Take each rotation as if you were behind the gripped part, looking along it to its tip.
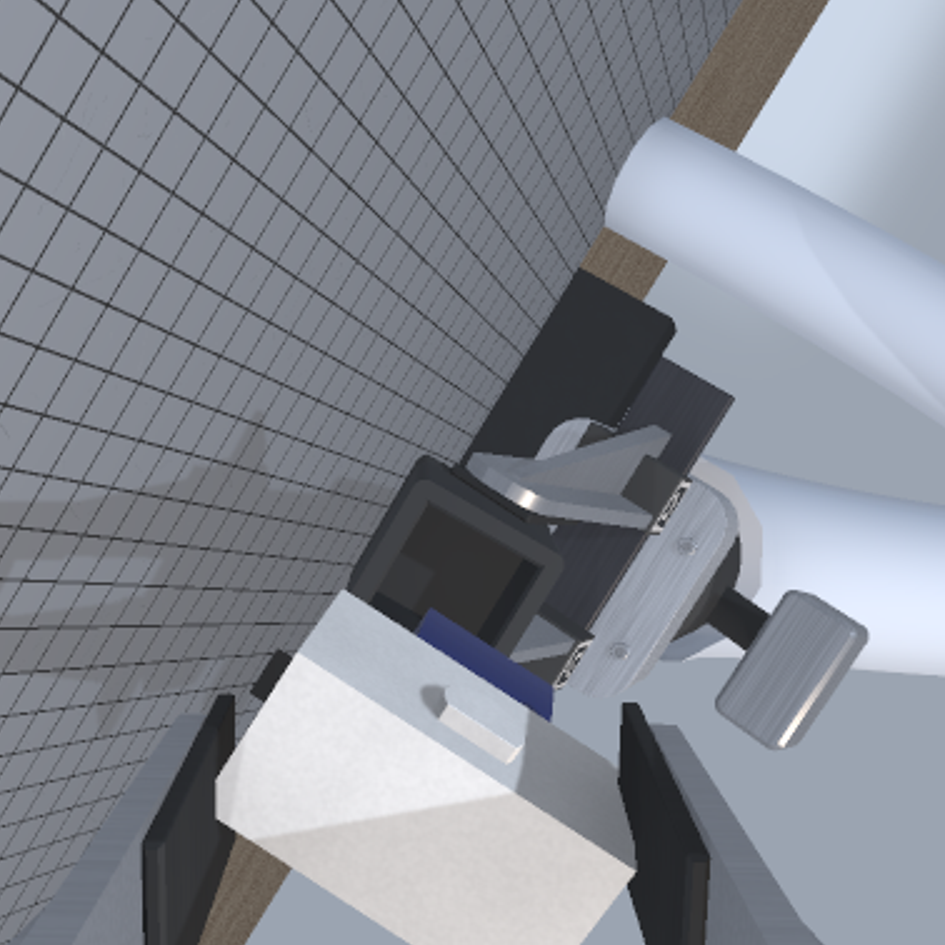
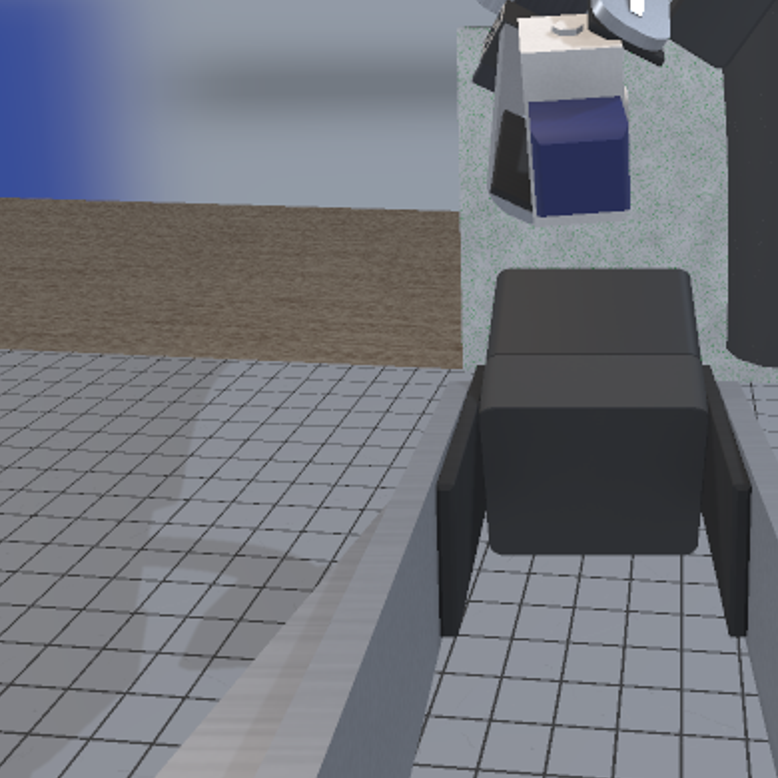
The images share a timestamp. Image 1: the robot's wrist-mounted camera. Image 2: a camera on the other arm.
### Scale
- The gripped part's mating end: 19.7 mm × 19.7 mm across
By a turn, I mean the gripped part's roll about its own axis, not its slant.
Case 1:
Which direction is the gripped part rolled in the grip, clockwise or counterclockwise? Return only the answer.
Clockwise
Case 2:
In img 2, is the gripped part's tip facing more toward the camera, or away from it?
Toward
